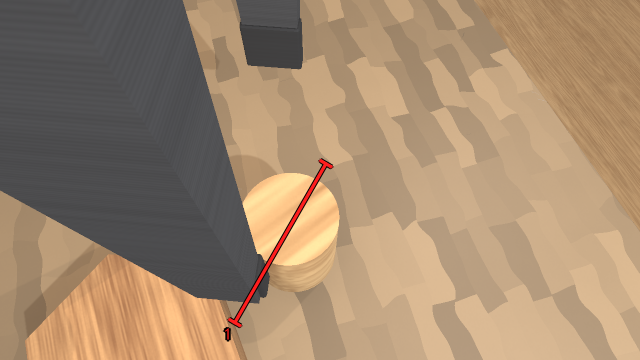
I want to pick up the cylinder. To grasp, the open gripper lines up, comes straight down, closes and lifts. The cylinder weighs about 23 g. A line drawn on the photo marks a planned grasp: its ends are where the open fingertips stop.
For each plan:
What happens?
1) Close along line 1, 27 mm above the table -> It's held firmly, and lifts cleanly.
